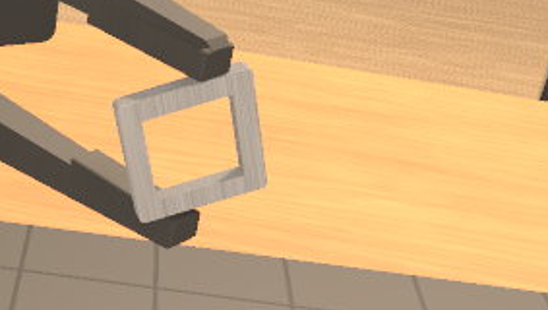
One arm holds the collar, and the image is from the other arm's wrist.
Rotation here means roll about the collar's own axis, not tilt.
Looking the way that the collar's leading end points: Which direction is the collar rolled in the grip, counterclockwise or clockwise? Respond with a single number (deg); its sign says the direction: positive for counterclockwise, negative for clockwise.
-18.3

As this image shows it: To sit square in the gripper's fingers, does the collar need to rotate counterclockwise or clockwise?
clockwise
